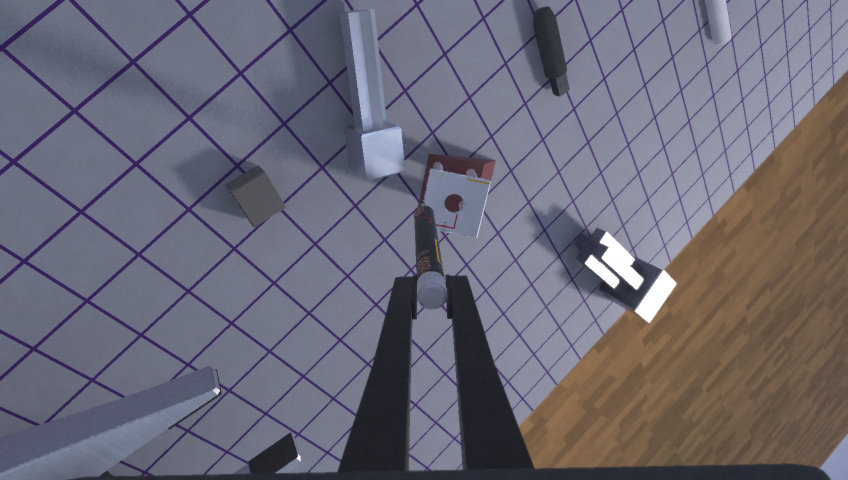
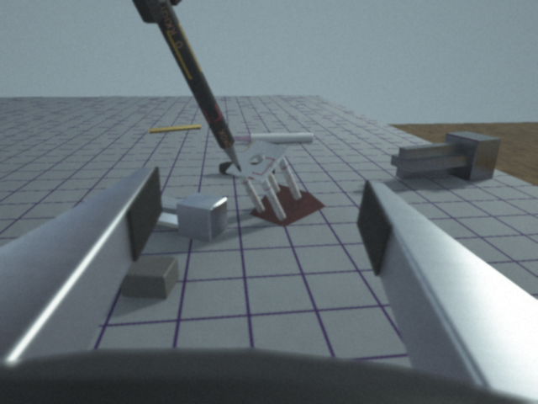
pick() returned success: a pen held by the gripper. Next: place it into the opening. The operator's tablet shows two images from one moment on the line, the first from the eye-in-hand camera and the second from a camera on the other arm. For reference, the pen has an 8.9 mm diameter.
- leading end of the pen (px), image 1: x=422, y=202
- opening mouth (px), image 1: x=454, y=203
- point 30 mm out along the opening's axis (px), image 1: x=457, y=221
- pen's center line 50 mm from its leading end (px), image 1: x=426, y=237
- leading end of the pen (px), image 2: x=240, y=171
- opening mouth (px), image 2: x=256, y=159
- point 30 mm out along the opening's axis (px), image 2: x=236, y=118
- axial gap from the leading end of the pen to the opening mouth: 4 mm
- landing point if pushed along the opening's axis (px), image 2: x=243, y=176
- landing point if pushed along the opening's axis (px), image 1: x=423, y=200
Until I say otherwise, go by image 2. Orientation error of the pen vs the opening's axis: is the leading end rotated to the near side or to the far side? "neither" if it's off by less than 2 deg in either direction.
neither
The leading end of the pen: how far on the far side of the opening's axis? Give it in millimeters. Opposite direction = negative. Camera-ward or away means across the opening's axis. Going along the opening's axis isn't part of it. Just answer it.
-9
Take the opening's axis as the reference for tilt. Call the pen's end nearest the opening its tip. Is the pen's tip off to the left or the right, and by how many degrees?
The left, 2.2°
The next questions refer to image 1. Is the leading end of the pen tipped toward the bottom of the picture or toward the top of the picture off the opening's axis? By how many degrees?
up, 1.3 deg
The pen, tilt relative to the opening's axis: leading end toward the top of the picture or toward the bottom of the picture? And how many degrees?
up, 1.3 deg
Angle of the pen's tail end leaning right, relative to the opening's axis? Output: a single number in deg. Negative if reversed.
1.9
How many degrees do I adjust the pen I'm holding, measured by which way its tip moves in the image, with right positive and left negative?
1.9°
